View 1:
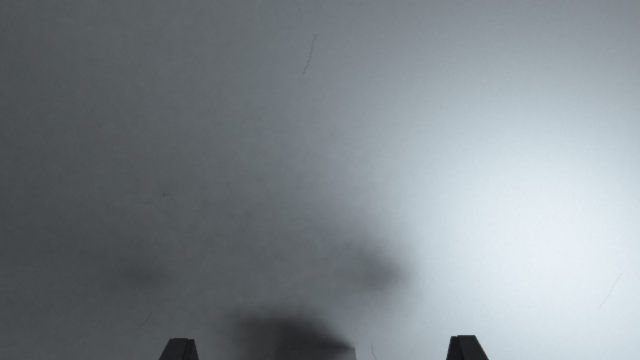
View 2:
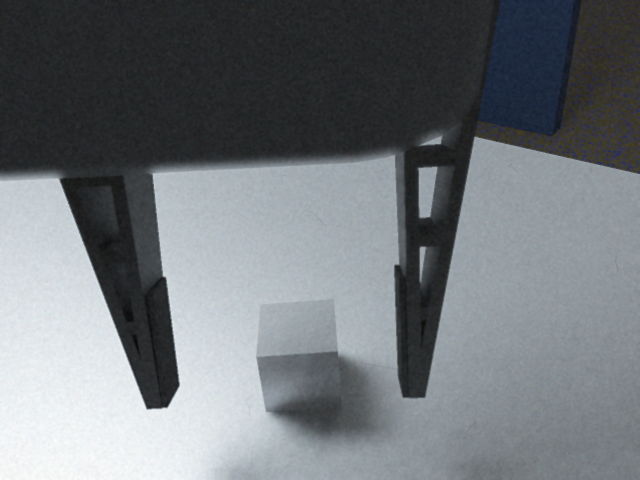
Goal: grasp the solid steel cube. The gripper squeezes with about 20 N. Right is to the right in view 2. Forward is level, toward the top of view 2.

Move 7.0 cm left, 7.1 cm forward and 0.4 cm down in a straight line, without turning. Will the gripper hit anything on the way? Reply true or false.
true
